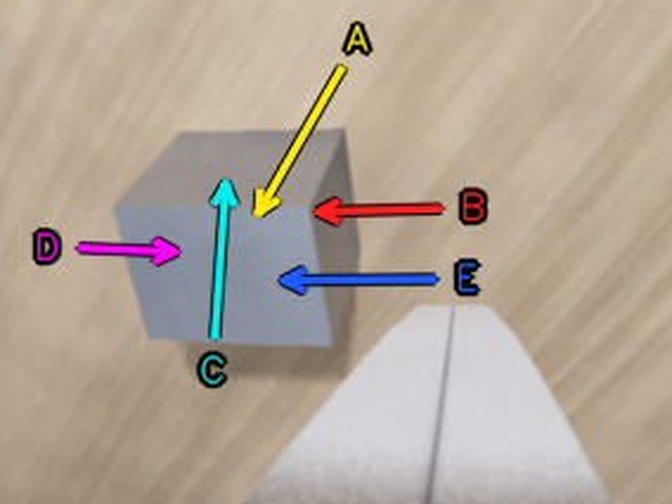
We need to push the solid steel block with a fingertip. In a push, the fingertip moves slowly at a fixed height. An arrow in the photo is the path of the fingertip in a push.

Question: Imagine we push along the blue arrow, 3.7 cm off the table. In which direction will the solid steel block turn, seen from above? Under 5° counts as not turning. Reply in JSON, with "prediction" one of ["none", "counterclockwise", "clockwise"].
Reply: {"prediction": "clockwise"}
